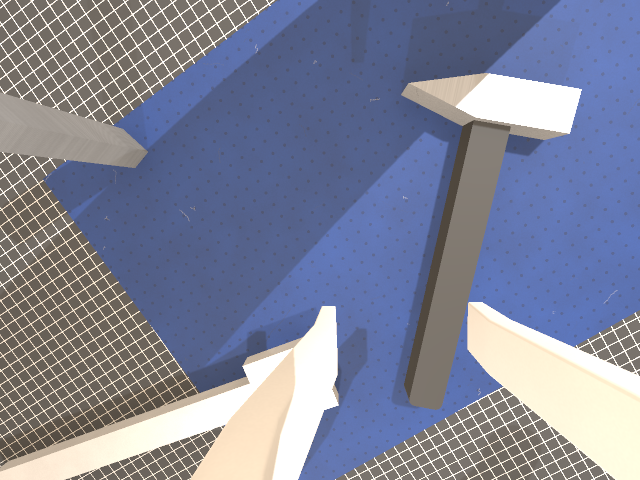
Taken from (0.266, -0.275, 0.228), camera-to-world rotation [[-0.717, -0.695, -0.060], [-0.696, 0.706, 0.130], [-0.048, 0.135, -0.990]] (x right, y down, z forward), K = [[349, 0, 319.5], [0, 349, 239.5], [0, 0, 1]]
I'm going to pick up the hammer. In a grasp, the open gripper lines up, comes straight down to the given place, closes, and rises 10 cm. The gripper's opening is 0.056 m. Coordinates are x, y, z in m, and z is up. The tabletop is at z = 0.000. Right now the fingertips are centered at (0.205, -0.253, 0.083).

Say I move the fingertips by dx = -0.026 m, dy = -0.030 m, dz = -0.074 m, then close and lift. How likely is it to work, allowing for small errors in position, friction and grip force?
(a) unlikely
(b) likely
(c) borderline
c
